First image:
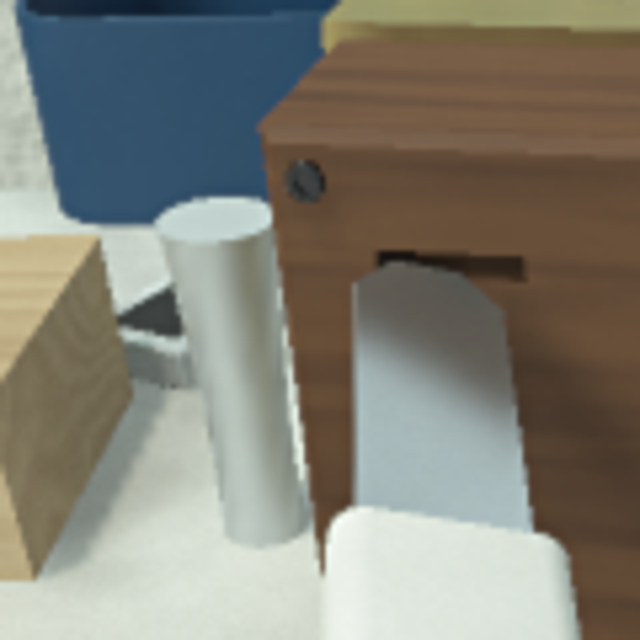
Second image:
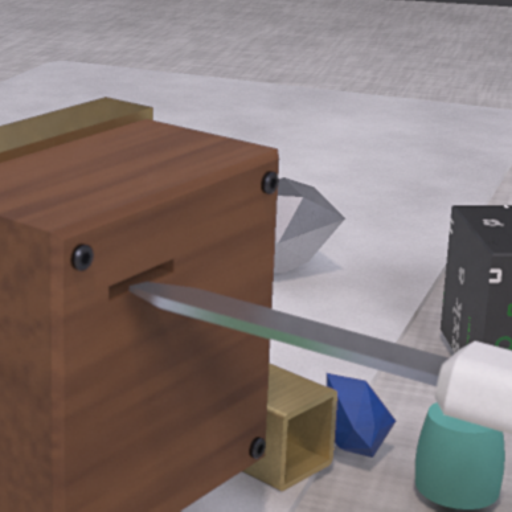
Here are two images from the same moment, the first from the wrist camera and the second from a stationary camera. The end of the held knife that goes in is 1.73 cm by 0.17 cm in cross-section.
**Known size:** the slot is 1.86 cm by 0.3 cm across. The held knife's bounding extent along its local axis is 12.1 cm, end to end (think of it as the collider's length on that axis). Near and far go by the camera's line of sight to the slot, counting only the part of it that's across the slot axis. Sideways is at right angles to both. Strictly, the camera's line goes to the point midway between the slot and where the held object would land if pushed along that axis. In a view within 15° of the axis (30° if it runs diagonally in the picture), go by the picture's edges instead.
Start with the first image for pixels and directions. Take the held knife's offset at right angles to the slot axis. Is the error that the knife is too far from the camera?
Yes
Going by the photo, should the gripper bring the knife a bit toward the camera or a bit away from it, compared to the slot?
A bit toward the camera, 1 mm.
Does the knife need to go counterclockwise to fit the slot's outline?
Yes
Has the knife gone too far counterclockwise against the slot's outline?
No
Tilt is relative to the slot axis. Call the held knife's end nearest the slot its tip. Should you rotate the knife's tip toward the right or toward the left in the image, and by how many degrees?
Toward the right, 15°
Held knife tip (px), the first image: (426, 270)
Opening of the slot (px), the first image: (450, 266)
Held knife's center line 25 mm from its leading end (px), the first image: (434, 380)
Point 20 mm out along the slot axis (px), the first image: (410, 337)
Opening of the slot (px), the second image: (141, 279)
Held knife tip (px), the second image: (138, 286)
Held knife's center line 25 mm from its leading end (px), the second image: (270, 323)
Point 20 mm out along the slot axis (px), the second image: (231, 309)
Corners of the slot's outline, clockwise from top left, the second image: (108, 286), (174, 258), (173, 273), (108, 302)
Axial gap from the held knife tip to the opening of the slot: 1 mm
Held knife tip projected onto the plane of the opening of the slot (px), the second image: (132, 284)
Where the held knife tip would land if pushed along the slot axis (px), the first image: (429, 265)
